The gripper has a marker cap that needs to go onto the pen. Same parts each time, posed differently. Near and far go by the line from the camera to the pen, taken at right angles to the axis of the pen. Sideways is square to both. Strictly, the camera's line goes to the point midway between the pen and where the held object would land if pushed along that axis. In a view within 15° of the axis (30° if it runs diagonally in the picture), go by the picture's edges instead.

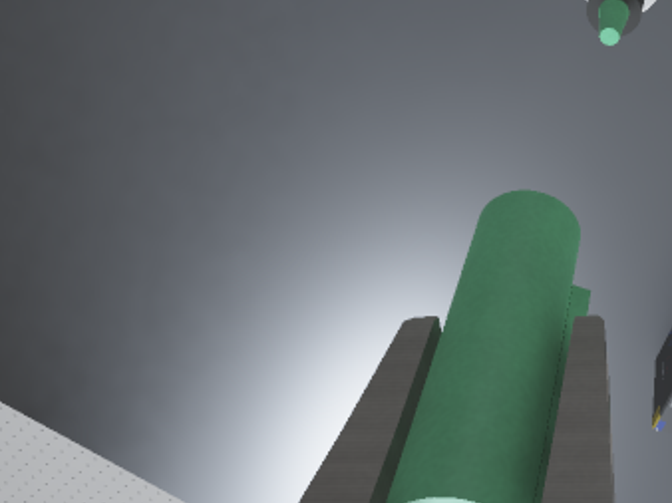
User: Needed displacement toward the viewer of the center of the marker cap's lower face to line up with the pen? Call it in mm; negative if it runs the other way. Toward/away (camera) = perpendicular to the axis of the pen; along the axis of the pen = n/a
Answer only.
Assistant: 6
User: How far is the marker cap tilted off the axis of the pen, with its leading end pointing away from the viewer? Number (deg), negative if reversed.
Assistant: -1
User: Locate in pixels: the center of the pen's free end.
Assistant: (609, 36)
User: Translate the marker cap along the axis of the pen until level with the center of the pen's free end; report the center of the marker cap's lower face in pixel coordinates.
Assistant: (571, 58)
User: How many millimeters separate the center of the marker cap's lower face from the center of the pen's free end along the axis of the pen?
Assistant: 52 mm

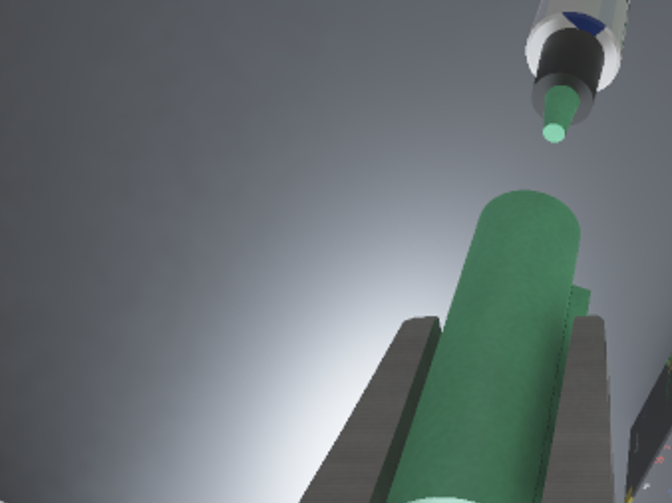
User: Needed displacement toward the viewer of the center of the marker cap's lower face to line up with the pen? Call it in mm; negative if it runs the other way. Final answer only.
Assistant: 0
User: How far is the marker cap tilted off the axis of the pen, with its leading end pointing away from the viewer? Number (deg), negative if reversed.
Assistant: 0
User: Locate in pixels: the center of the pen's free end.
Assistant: (554, 133)
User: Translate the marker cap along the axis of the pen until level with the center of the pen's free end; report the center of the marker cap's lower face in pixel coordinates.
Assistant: (554, 133)
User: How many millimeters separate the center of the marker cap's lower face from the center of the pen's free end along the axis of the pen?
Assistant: 25 mm

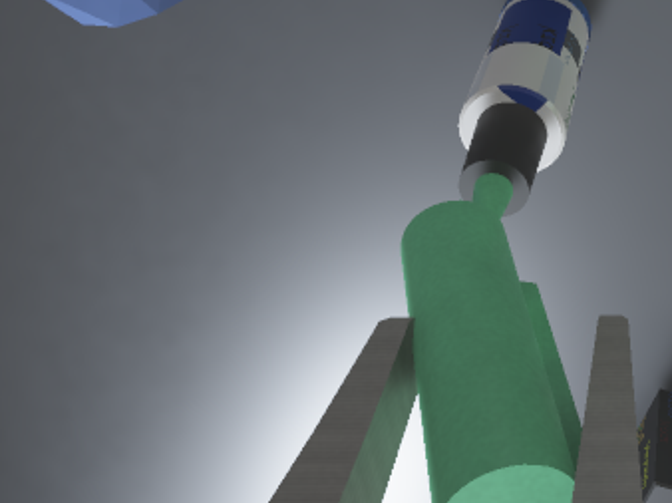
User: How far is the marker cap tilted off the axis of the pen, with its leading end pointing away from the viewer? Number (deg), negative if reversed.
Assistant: 11
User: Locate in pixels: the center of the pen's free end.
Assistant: (479, 232)
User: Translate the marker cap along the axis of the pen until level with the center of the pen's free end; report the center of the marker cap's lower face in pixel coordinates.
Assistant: (457, 232)
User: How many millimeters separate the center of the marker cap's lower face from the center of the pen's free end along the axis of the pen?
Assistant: 2 mm

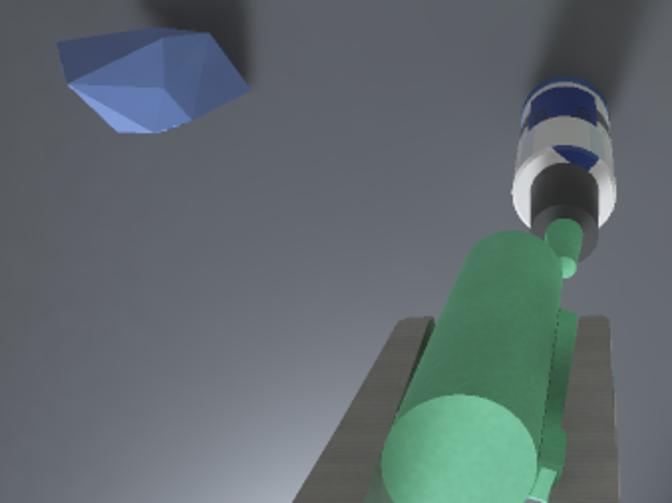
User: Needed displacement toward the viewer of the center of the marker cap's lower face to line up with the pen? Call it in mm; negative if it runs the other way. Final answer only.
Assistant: 1
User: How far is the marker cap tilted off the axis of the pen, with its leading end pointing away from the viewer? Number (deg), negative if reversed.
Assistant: 7
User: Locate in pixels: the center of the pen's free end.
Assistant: (563, 267)
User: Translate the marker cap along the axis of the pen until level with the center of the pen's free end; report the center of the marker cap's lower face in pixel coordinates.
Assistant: (512, 273)
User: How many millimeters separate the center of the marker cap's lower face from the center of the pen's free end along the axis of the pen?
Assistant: 1 mm

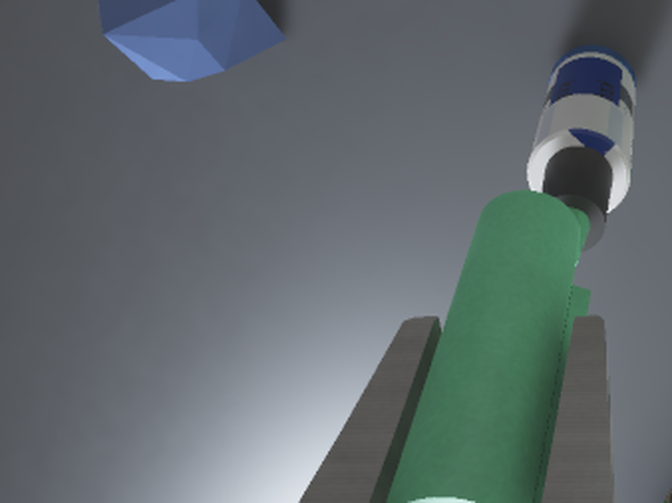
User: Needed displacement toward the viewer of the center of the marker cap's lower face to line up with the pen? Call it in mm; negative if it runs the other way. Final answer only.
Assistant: -6
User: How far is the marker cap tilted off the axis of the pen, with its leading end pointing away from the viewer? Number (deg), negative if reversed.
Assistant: -7
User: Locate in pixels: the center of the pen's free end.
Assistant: (565, 261)
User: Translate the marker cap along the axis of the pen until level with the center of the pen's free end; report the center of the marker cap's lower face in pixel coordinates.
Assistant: (532, 219)
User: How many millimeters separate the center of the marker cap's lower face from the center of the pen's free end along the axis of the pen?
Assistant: 3 mm

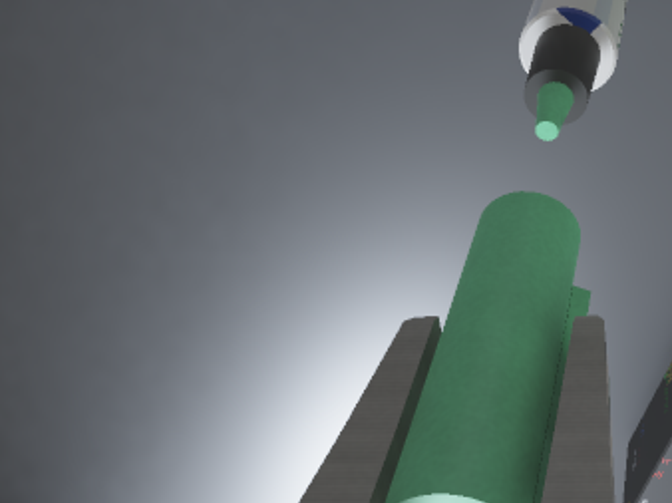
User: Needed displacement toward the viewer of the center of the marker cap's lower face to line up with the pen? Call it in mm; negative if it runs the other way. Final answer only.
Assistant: 4
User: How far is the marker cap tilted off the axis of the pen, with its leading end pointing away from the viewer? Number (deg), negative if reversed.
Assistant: 0
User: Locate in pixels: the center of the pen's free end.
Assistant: (546, 131)
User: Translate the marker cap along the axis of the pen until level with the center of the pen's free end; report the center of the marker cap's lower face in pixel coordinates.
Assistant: (549, 154)
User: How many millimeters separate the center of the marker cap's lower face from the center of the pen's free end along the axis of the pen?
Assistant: 20 mm

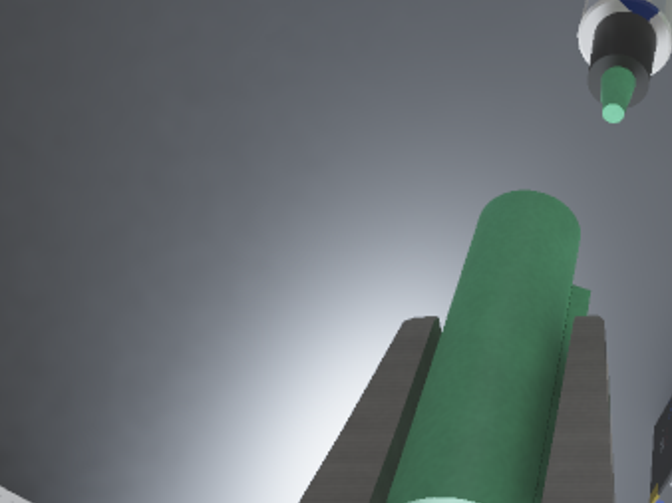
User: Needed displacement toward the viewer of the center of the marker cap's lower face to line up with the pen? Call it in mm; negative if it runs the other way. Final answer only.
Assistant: 6
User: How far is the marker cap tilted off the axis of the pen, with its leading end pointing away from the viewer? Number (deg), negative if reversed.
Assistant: -1
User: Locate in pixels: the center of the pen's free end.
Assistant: (613, 113)
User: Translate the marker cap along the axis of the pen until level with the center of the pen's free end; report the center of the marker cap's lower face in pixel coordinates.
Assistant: (554, 132)
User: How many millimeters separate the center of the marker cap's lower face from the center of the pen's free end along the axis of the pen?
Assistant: 26 mm

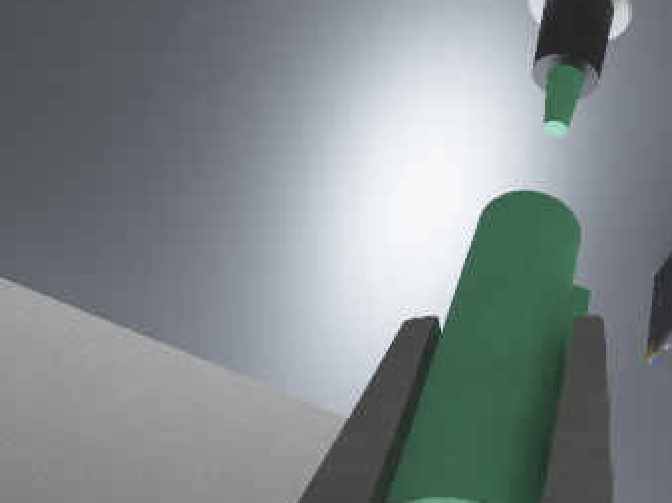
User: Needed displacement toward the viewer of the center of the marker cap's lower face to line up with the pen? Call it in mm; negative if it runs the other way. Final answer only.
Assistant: 2
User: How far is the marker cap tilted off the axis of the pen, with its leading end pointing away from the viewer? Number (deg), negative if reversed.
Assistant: 17
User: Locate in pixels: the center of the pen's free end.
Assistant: (555, 129)
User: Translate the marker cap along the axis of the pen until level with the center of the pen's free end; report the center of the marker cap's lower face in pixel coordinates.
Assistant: (548, 138)
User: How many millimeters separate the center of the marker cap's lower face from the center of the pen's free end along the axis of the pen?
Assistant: 17 mm
